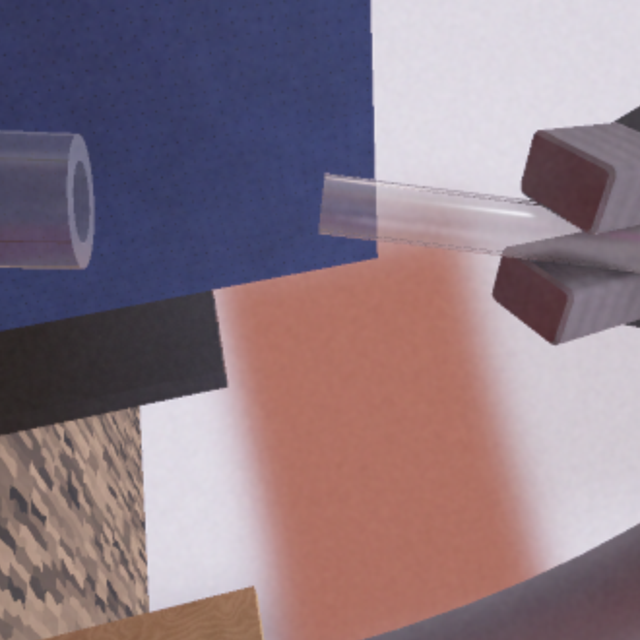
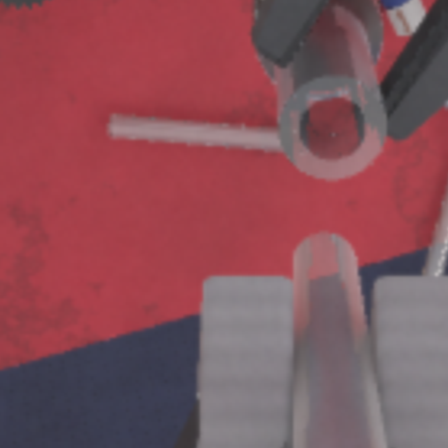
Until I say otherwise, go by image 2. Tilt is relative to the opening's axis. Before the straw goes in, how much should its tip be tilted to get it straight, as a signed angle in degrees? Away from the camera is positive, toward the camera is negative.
-10°
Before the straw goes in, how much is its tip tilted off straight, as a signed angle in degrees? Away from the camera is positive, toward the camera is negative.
+10°
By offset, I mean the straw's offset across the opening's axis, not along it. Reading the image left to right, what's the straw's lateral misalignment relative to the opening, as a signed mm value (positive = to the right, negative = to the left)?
-3.0 mm
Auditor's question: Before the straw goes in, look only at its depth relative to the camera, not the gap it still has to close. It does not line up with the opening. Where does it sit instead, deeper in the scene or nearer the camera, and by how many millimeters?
Deeper in the scene, 5.4 mm
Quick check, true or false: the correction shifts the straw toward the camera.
True
